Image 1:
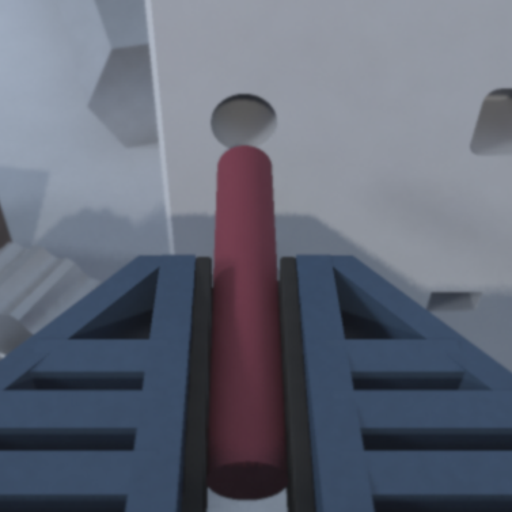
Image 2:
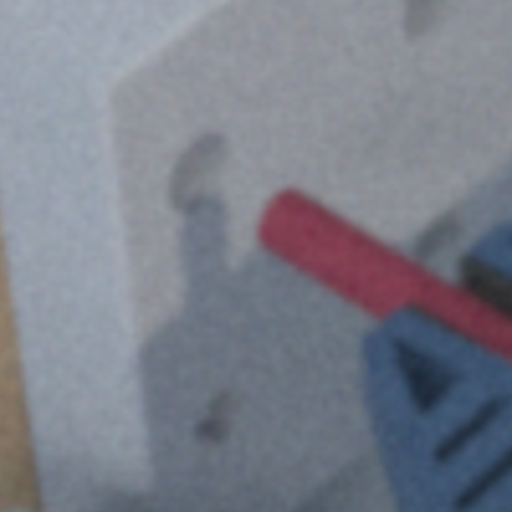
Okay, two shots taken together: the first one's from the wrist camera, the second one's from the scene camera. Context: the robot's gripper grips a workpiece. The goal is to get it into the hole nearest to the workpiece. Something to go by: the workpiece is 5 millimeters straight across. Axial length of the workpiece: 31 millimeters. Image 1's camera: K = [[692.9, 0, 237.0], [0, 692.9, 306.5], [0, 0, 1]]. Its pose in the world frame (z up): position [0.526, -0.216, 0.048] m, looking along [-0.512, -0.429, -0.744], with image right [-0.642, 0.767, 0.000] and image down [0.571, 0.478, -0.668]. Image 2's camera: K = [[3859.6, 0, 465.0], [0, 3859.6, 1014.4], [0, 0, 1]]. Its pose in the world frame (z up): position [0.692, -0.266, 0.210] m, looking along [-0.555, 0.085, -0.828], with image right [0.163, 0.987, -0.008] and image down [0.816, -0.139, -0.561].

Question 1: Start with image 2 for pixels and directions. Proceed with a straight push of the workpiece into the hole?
Yes. It's lined up and straight, so push it straight in.
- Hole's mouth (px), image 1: [244, 123]
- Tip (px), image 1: [244, 168]
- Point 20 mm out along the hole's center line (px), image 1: [245, 266]
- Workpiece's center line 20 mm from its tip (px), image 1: [246, 341]
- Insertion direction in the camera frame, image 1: [0.00, -0.74, 0.67]
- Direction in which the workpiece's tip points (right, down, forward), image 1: [0.00, -0.75, 0.67]
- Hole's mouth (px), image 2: [199, 173]
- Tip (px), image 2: [279, 217]
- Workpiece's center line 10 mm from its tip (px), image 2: [382, 281]
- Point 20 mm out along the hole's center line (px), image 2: [403, 300]
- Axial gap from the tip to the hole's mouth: 8.0 mm
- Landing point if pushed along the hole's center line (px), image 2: [198, 167]
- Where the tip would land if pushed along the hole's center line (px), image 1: [244, 118]

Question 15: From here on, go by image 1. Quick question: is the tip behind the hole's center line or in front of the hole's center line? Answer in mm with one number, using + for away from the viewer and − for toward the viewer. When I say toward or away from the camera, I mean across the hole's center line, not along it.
-0.6

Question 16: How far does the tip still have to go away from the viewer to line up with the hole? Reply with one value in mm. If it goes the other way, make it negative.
0.6

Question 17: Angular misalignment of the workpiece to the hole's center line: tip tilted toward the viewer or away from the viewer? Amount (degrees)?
0 degrees
